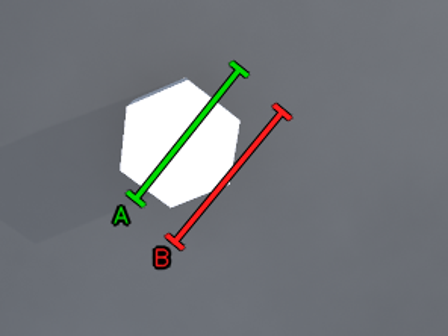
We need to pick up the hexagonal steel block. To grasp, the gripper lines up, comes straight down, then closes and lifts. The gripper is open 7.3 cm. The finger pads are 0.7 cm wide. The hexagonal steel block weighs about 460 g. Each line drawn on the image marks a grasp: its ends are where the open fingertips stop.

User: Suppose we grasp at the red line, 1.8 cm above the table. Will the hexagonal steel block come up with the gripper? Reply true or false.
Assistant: false
